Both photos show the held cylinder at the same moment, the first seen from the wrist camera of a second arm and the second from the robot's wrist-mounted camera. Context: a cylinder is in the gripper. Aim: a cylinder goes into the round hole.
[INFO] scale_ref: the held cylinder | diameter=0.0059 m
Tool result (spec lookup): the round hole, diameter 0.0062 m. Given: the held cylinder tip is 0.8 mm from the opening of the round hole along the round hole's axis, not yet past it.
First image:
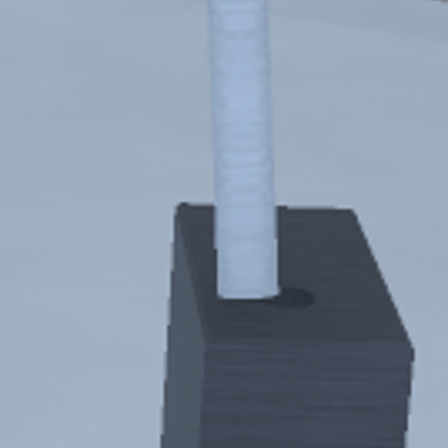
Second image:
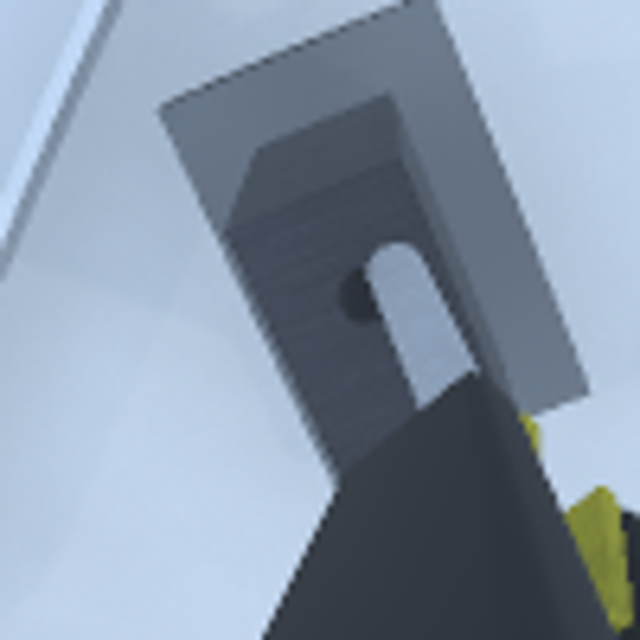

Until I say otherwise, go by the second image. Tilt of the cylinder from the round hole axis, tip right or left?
Left
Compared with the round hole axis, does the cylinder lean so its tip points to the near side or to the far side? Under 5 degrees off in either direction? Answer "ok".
Near side
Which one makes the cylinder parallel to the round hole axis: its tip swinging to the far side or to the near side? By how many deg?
Far side, 9 degrees
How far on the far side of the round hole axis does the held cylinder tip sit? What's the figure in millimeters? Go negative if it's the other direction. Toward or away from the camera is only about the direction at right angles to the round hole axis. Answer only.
-2.8
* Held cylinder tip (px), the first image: (248, 294)
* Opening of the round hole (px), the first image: (286, 297)
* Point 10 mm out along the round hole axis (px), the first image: (293, 201)
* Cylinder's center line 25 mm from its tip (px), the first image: (239, 41)
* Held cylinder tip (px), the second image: (395, 269)
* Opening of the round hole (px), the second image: (366, 295)
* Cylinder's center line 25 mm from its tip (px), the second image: (444, 378)
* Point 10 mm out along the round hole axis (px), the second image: (366, 322)
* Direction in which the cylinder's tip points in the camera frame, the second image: [-0.21, -0.61, 0.77]
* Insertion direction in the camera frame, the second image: [-0.06, -0.49, 0.87]
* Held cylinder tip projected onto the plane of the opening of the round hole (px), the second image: (395, 267)
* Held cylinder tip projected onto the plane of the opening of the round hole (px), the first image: (247, 301)
